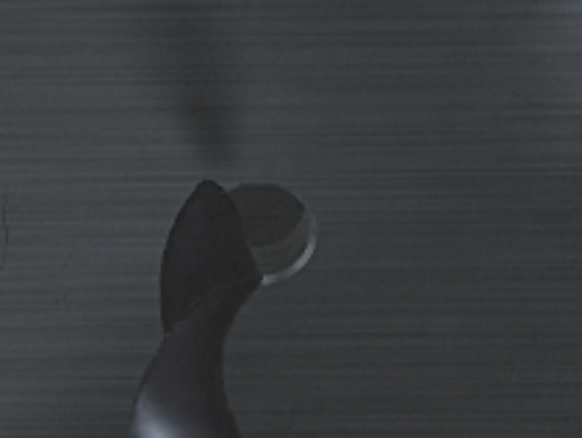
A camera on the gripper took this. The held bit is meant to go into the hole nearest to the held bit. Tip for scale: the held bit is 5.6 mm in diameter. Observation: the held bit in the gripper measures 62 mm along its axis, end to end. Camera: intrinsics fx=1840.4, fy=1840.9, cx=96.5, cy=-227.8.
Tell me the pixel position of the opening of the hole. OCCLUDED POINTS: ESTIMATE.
(258, 233)

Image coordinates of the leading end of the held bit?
(219, 221)

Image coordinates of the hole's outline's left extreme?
(205, 240)

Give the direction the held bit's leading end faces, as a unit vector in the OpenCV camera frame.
[0.15, -0.30, 0.94]

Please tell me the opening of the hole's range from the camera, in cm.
11.5 cm

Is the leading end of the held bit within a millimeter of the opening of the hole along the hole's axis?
no

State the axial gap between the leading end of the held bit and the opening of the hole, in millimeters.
5 mm

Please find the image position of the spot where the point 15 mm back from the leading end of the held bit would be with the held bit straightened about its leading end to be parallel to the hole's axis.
(239, 386)

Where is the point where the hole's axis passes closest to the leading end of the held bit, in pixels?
(265, 282)

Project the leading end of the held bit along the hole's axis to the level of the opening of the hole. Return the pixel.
(214, 174)

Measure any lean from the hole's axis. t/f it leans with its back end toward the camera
true

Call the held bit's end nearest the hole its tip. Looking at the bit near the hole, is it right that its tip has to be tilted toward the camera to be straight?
Yes

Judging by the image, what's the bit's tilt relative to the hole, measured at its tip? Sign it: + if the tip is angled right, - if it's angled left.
8°

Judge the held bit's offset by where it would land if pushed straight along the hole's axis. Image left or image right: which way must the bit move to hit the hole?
Image right

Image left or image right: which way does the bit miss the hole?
Image left

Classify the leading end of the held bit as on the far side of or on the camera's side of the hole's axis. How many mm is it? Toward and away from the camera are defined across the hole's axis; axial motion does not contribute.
camera's side, 4 mm

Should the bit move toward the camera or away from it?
away

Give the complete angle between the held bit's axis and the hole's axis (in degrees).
8°
